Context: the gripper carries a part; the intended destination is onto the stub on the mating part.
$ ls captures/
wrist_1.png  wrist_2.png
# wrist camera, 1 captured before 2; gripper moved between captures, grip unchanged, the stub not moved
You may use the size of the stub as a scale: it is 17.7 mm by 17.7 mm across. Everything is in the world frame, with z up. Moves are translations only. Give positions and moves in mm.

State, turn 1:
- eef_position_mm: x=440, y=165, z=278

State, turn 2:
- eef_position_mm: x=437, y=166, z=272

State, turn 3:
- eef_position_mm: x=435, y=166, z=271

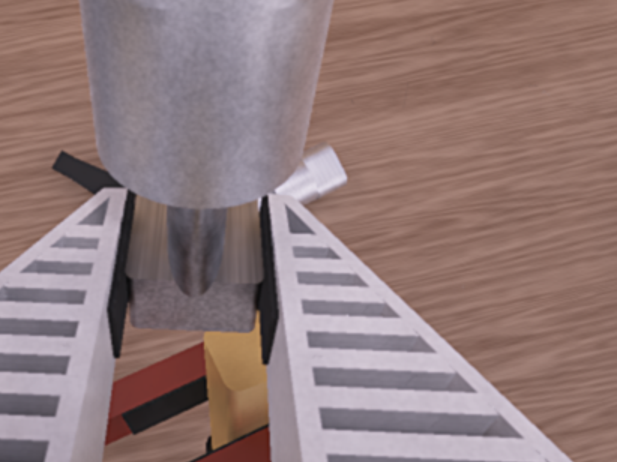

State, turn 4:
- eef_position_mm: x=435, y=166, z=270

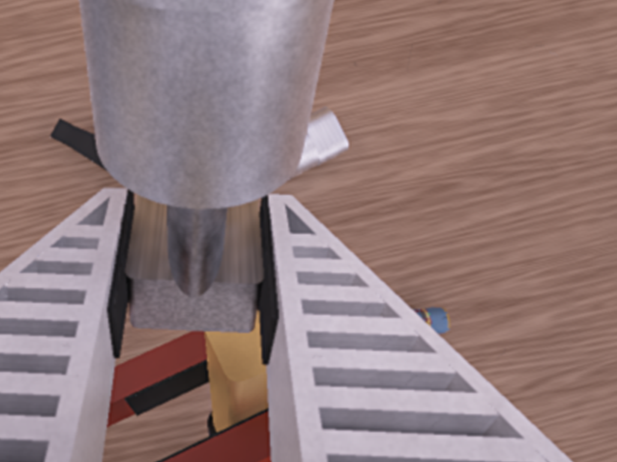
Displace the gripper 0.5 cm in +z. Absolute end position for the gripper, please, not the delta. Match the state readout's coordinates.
x=435, y=166, z=275
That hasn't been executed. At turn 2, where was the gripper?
x=437, y=166, z=272
